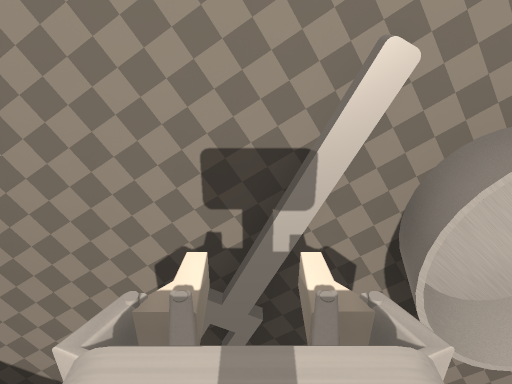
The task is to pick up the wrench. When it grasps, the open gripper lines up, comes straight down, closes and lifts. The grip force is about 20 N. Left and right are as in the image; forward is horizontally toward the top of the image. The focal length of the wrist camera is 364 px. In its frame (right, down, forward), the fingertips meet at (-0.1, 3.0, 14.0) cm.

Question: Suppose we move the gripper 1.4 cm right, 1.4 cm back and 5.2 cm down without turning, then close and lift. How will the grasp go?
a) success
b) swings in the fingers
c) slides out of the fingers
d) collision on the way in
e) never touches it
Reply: a

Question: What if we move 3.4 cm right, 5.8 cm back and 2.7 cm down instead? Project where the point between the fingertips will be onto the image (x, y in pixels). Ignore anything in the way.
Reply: (317, 322)

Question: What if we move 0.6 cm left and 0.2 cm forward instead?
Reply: (239, 265)

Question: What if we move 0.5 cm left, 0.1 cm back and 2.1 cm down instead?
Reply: (242, 240)

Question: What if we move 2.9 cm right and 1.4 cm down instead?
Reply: (321, 248)
